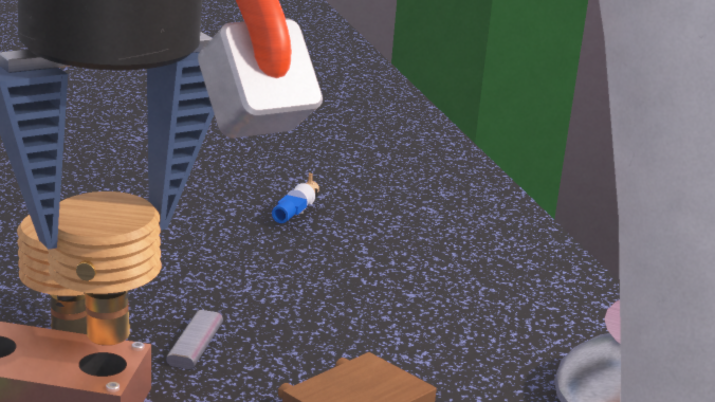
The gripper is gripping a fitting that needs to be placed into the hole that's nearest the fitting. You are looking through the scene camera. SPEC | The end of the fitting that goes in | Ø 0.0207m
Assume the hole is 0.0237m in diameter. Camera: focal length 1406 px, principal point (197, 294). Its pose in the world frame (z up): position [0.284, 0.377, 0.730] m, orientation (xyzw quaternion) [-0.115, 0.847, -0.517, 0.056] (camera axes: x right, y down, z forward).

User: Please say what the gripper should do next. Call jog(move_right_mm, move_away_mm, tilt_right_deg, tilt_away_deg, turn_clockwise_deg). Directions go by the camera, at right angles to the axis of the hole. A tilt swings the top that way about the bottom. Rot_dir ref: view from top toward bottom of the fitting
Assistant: jog(-2.9, -6.6, 2, 1, 0)
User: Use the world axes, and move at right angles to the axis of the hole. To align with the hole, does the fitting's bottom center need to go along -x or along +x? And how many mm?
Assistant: 1 mm +x
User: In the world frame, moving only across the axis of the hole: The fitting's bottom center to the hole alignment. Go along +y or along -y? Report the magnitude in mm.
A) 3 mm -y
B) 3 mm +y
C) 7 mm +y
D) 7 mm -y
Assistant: C
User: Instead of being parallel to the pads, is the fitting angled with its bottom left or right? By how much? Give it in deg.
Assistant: 4.6° right
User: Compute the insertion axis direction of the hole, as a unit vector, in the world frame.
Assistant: [0.00, 0.00, -1.00]
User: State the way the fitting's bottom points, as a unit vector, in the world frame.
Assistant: [-0.03, -0.03, -1.00]
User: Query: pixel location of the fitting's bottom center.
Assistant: (108, 335)
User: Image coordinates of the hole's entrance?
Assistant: (102, 364)
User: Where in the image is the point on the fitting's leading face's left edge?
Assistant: (88, 336)
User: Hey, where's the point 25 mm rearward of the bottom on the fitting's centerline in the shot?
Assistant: (106, 290)
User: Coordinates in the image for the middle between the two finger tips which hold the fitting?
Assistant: (104, 234)
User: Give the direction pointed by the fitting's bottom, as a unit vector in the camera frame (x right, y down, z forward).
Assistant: [0.01, 0.88, 0.48]
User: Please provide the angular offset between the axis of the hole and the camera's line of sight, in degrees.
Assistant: 59.7
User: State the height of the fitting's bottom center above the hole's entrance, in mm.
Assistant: 13
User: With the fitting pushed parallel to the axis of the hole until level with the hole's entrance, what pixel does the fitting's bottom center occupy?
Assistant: (108, 357)
